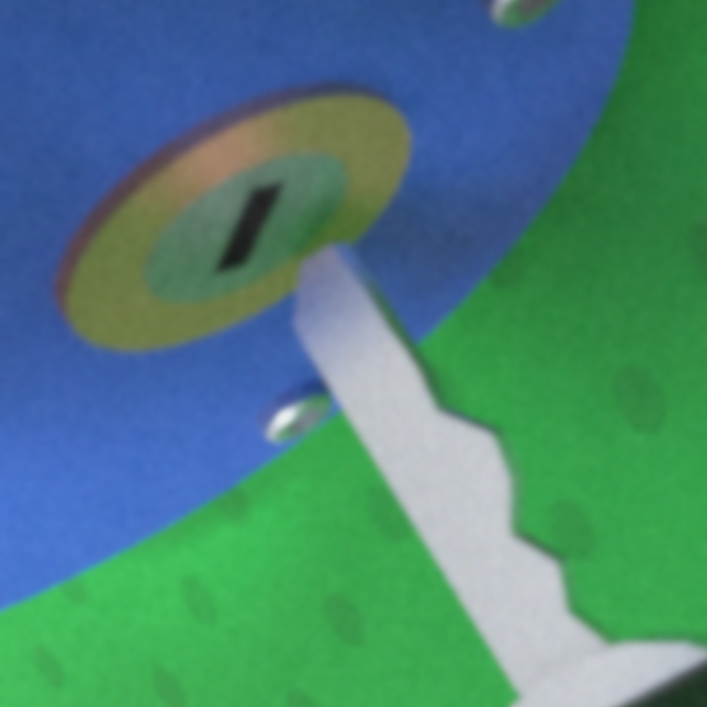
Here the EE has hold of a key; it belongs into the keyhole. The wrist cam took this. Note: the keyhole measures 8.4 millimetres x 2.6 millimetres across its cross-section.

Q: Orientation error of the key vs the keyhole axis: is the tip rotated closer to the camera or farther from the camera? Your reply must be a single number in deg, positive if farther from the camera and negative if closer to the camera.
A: -11

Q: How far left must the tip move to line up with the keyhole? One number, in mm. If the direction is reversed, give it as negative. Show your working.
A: Tip at (324, 253), keyhole at (248, 228)
Gap along the axis ≈ 3.0 mm
Pushed straight in, it lands at (294, 216)
Its miss has a component of 42.6 px right
Scale that way ≈ 16.4 px/mm
Offset = 42.6 / 16.4 = 2.6 mm
So: 2.6

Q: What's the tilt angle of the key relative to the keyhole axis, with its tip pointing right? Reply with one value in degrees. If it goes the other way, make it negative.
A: 8

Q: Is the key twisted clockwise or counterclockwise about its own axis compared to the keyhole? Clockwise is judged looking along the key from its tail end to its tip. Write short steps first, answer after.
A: Across its tip, its midline runs from (310, 262) to (339, 244)
Matched to the keyhole, that would run from (316, 261) to (333, 245)
So it's rolled about 27° clockwise
So: clockwise

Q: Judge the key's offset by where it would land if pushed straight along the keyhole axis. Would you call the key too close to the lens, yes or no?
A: No

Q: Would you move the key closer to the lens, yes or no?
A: Yes
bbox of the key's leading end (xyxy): [301, 243, 347, 263]
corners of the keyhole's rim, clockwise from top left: (250, 188), (286, 179), (246, 264), (211, 275)
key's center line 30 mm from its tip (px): (573, 660)
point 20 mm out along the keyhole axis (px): (453, 477)
